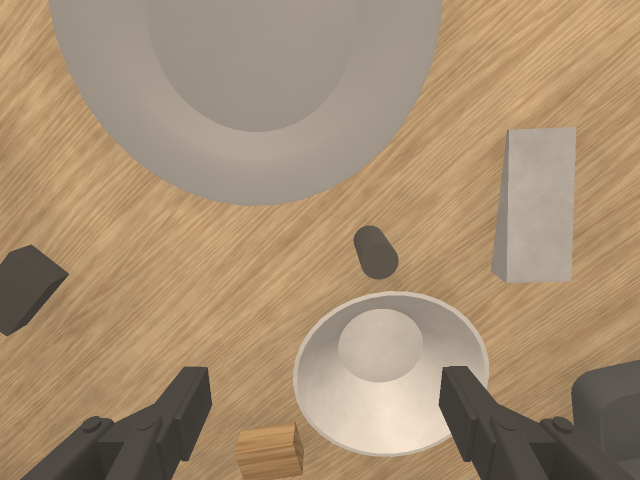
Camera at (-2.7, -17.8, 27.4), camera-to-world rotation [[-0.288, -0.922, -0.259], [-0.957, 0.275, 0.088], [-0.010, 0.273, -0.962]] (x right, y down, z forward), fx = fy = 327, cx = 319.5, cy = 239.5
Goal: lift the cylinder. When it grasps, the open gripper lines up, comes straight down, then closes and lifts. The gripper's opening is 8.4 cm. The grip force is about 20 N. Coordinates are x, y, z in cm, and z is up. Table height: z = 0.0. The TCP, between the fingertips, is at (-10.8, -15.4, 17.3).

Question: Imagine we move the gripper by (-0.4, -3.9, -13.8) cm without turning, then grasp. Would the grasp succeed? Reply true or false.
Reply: true

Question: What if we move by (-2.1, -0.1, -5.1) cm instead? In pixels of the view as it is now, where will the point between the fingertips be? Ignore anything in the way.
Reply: (337, 349)

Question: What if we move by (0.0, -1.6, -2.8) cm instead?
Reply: (358, 333)

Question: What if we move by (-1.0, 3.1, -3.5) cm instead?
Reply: (270, 366)

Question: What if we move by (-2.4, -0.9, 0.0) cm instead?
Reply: (364, 431)
